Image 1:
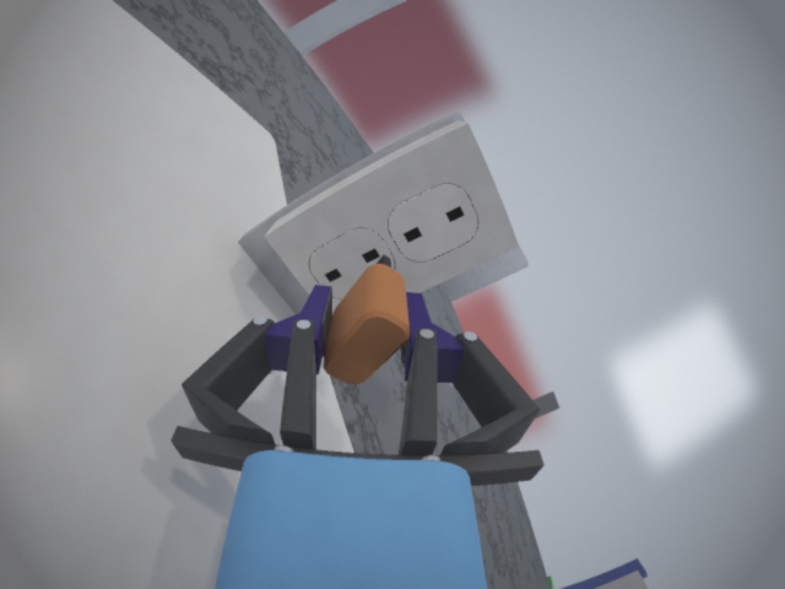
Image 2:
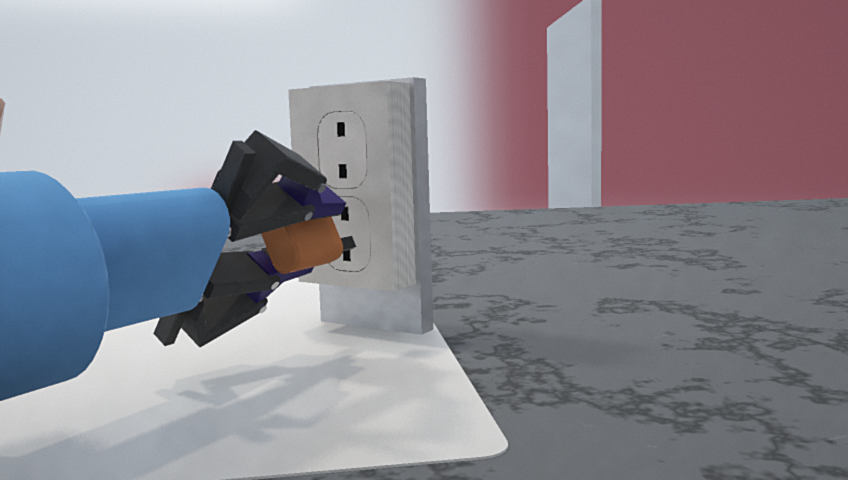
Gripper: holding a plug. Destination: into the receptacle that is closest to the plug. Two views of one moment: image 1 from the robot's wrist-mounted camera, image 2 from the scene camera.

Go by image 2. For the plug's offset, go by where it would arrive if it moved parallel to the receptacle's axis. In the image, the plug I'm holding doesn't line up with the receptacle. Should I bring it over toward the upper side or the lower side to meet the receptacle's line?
lower
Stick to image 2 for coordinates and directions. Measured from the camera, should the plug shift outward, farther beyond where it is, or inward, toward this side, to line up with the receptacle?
Outward
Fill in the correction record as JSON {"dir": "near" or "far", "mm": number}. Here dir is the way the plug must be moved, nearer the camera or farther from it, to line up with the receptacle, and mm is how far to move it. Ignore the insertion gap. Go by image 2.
{"dir": "far", "mm": 7.3}
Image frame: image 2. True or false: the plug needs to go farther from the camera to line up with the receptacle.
True
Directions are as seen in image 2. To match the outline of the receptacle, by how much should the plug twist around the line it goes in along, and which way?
Clockwise, 25°.
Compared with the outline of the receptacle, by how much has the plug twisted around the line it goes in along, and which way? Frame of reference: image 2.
Anticlockwise, 25°.
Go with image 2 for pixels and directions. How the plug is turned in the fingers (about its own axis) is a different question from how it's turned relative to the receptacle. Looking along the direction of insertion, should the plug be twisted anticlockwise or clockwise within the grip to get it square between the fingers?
anticlockwise
